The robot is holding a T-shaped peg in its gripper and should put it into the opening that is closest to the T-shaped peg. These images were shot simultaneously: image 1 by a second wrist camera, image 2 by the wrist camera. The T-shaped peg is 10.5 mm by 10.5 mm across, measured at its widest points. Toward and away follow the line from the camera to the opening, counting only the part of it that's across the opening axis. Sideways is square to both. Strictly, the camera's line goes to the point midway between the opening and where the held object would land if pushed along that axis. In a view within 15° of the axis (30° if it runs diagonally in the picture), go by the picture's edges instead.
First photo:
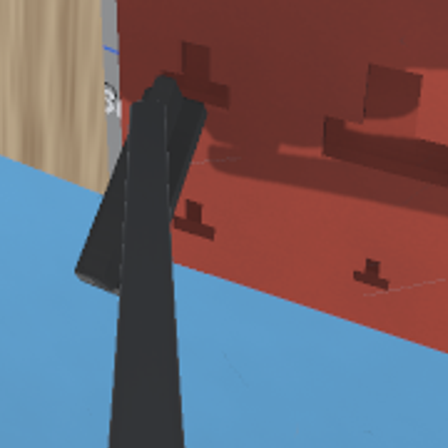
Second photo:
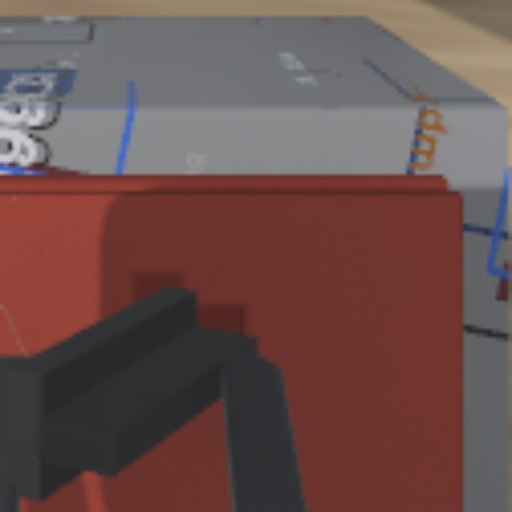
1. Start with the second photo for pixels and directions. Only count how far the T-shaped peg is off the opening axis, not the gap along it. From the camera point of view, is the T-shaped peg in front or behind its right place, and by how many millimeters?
In front, 0.7 mm
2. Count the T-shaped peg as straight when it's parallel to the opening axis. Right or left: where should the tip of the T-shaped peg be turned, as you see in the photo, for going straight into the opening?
left
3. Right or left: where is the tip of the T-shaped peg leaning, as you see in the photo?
right
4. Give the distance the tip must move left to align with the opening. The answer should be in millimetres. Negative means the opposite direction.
2.2
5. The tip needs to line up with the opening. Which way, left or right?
left
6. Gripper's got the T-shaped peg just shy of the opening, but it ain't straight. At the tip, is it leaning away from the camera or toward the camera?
Away
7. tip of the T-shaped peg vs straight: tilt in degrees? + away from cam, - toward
+7.7°
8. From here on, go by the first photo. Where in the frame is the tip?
(173, 88)
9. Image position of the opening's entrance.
(194, 74)
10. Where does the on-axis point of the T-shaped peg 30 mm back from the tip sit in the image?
(102, 282)
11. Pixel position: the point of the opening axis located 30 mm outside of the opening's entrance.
(122, 202)
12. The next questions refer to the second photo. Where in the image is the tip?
(213, 343)
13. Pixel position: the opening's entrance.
(190, 329)
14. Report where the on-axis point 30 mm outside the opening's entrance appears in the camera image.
(207, 453)
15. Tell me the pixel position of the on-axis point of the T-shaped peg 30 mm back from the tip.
(57, 443)
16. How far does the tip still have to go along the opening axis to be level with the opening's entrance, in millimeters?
7.1 mm
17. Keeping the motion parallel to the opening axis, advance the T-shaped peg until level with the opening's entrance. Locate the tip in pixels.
(209, 319)
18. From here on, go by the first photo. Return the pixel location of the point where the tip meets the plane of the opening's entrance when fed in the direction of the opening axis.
(188, 63)
